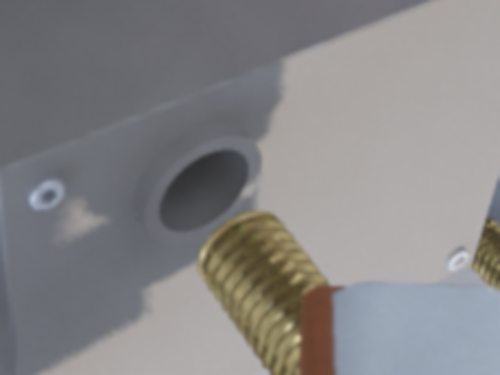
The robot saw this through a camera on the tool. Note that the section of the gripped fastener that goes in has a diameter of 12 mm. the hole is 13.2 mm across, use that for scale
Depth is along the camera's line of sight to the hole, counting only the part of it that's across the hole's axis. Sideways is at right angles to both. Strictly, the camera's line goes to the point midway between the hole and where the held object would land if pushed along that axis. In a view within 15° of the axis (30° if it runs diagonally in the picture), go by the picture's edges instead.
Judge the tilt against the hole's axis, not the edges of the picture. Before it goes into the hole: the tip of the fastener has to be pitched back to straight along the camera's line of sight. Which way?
Toward the lens
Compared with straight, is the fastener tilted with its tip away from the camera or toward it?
It's tilted with its tip away from the camera.
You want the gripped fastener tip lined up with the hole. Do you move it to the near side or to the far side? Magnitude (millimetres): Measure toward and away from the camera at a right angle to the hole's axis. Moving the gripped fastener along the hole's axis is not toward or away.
0 mm
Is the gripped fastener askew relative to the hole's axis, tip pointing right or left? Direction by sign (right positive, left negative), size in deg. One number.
3
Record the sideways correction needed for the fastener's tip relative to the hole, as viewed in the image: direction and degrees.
Left, 3°
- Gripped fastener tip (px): (238, 246)
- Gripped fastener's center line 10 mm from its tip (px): (280, 302)
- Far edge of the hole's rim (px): (223, 213)
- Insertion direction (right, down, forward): [-0.57, -0.65, 0.51]
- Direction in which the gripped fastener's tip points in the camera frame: [-0.50, -0.64, 0.58]
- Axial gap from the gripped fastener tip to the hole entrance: 10 mm
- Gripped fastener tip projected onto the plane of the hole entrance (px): (196, 195)
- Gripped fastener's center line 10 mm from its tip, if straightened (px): (286, 302)
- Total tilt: 6 degrees
